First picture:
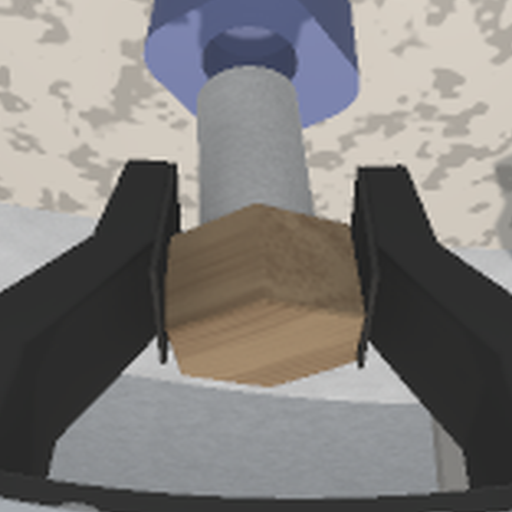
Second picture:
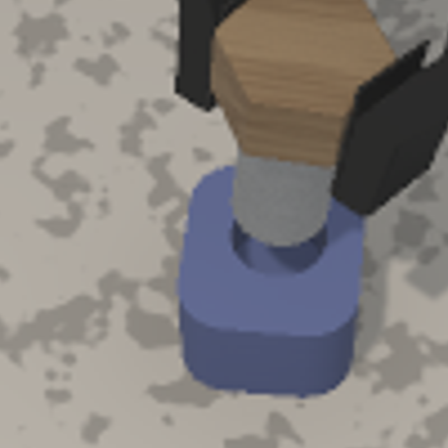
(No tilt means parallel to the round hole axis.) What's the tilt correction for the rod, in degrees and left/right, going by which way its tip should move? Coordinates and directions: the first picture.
5.2° right
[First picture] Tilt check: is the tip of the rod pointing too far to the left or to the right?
left
